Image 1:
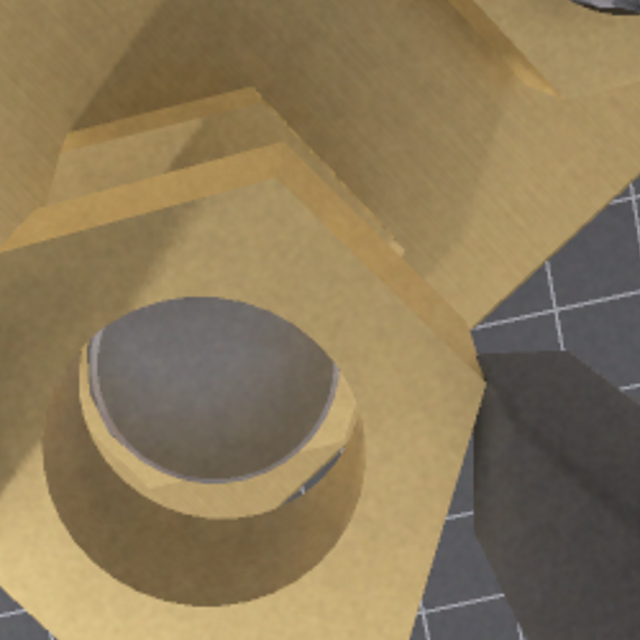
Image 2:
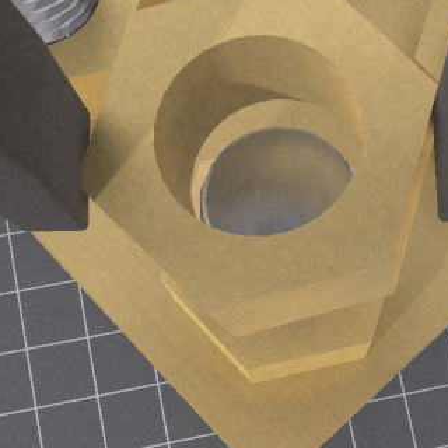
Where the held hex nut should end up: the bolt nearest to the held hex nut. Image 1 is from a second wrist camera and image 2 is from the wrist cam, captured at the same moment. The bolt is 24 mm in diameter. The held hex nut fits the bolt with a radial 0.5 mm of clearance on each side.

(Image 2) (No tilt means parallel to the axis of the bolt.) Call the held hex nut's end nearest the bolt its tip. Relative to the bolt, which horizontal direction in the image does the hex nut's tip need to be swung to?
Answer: Left
